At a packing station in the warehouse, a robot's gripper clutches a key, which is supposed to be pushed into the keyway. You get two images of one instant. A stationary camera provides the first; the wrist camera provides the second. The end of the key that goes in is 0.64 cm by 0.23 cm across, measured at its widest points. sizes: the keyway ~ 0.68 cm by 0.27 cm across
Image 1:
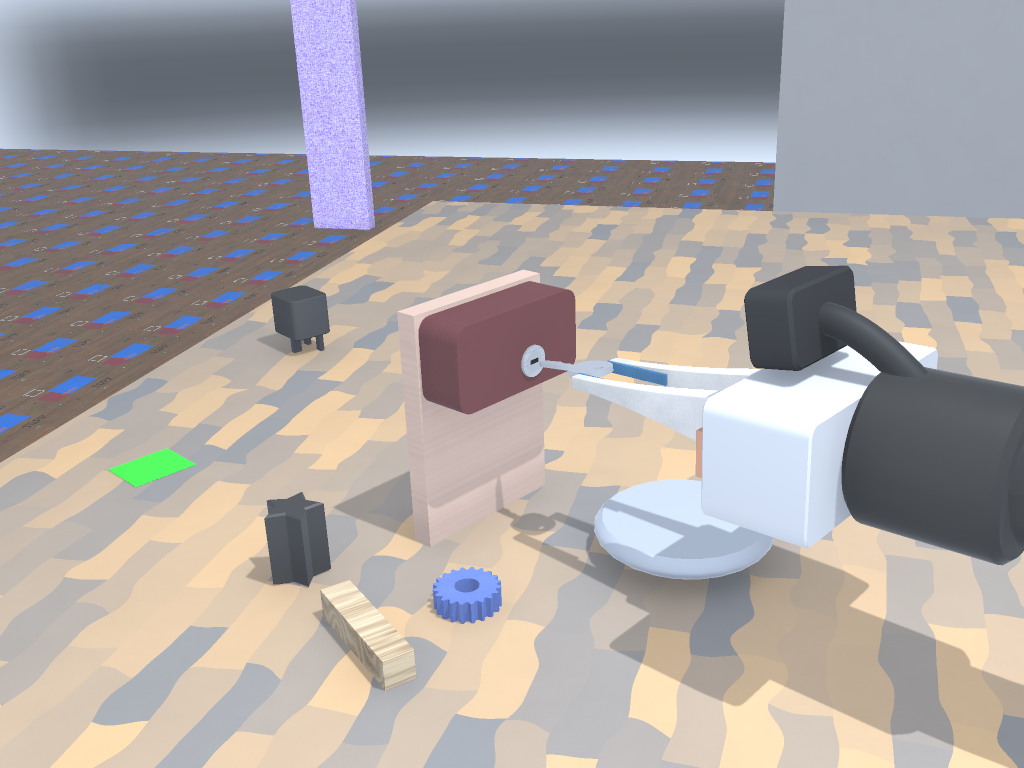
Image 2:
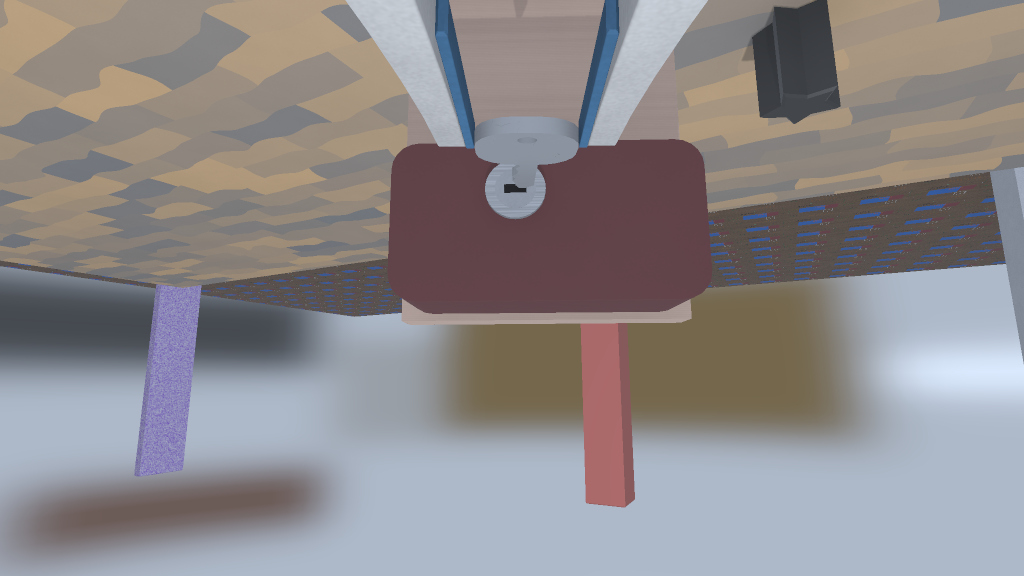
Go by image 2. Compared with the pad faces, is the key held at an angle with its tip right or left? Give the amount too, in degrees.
Left, 2°
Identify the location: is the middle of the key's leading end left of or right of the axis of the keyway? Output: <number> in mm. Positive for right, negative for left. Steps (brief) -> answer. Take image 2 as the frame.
Tip at x=522, y=183, keyway at x=515, y=188
Gap along the axis ≈ 6.6 mm
Pushed straight in, it lands at x=522, y=192
Its miss has a component of 6.9 px right
Scale that way ≈ 3.35 px/mm
Offset = 6.9 / 3.35 = 2.1 mm
So: 2.1
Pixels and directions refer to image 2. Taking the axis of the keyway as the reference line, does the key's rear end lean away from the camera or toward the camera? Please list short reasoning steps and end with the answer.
If it were straight, the key would be seen about 21° from end-on
It's seen about 14° from end-on
Its rear end leans 21 - 14 = 7° toward the camera, so its tip points away from the camera
So: Toward
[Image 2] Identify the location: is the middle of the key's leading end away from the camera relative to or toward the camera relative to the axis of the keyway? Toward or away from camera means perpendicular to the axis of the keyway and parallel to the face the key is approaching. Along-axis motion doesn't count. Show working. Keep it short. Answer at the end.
Image 2: tip at x=522, y=183, keyway at x=515, y=188
Image 1: tip at x=540, y=362, keyway at x=534, y=361
Let g be the gap along the axis, d the offset away from image 2's camera, and s the offset to the right in image 2
s ≈ 2.1 mm
In image 2 it looks 1.2 mm out along the axis: 0.36 g + 0.93 d - 0.02 s = 1.2
In image 1 it looks 3.6 mm out along the axis: 0.78 g + 0.3 d - 0.55 s = 3.6
Solving: g = 6.6 mm, d = -1.2 mm
So: Toward
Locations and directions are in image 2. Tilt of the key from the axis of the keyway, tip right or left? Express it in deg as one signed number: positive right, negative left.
-2
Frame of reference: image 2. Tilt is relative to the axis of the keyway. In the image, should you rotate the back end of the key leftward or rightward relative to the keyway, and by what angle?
Leftward, 2°
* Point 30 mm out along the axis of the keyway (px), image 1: x=576, y=373
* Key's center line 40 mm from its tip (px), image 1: x=595, y=370
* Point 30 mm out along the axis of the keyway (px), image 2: x=512, y=143
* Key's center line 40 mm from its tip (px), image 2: x=526, y=137
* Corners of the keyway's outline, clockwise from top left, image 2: x=503, y=184, x=526, y=183, x=526, y=192, x=504, y=192
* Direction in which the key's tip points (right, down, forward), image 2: [0.00, 0.04, 1.00]
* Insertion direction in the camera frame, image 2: [0.03, 0.17, 0.98]
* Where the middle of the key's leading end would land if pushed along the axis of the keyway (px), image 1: x=531, y=360
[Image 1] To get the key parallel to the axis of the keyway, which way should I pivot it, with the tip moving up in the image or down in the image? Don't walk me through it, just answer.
Up
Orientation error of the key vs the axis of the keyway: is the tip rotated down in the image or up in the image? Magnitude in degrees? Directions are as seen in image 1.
Down, 6°
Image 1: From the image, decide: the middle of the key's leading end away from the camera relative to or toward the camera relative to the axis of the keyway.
Toward
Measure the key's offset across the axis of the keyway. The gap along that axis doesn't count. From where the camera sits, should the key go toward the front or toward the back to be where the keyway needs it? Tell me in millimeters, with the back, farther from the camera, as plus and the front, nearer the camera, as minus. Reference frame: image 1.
+2.4 mm
